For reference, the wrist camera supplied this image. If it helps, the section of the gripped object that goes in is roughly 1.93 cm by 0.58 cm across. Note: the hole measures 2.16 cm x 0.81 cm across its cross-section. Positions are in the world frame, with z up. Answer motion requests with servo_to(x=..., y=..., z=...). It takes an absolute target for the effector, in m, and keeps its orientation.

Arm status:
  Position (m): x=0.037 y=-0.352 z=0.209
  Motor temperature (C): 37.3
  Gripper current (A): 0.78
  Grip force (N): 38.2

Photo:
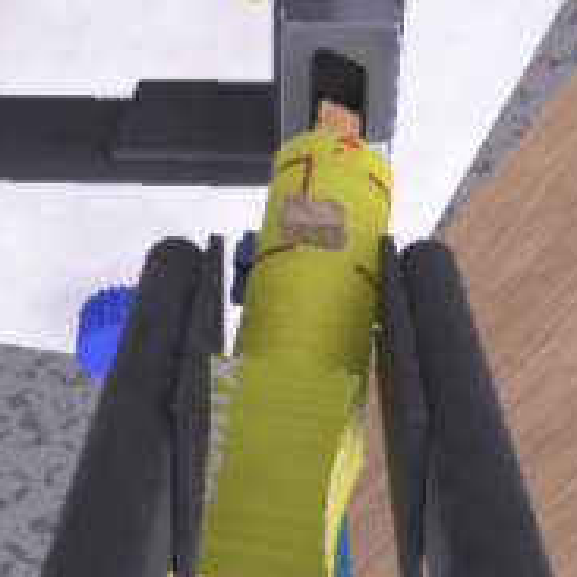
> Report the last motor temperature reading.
37.3 C

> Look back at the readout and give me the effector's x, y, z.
x=0.037 y=-0.352 z=0.209
